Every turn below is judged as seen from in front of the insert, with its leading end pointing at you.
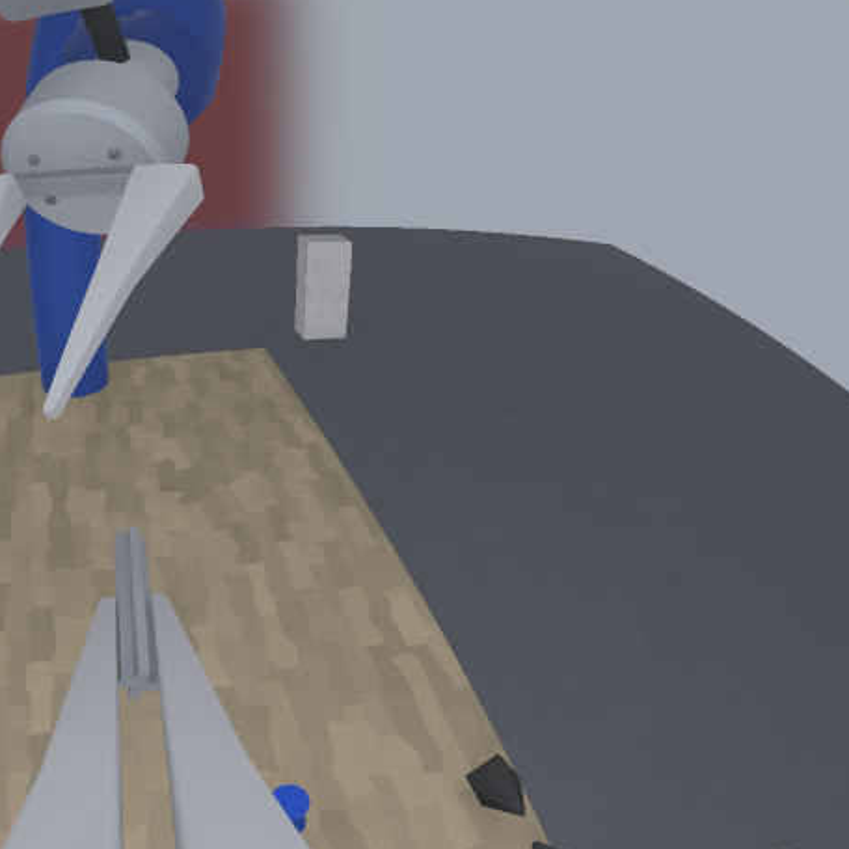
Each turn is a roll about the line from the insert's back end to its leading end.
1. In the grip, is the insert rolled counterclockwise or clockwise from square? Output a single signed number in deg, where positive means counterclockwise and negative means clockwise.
+19

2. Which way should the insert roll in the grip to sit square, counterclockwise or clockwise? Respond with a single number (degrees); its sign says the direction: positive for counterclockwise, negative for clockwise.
-19
